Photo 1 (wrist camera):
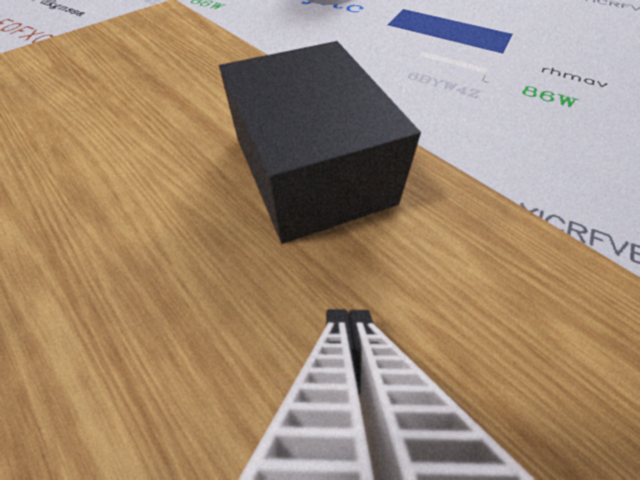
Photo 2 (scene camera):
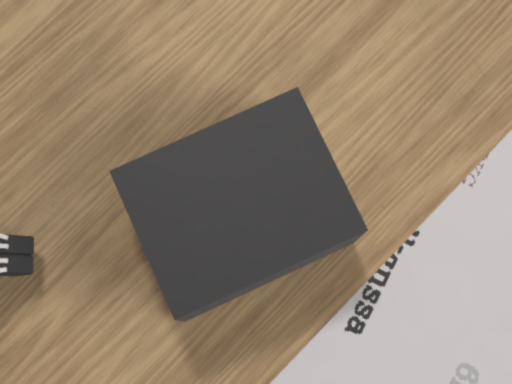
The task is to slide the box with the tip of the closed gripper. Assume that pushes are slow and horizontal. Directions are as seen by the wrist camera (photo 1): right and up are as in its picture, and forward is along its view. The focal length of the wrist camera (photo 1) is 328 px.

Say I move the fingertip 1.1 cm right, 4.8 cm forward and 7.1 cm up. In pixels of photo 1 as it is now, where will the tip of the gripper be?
(361, 174)

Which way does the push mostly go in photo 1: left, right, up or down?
up

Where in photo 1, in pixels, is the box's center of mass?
(311, 136)

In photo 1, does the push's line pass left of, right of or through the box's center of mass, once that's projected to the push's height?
Right of it

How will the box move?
It slides, and turns counterclockwise by about 20° (seen from above).
